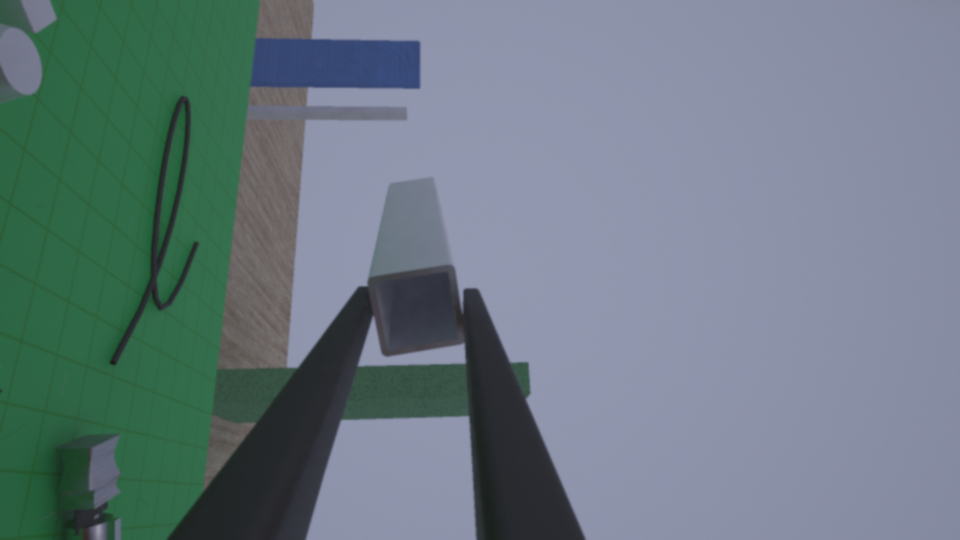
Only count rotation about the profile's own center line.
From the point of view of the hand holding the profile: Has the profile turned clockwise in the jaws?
No
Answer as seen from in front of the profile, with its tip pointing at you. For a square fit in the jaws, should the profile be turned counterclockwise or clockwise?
Counterclockwise
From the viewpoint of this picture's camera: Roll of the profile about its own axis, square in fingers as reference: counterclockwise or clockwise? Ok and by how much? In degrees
10 degrees counterclockwise
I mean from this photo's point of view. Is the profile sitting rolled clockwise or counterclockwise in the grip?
Counterclockwise
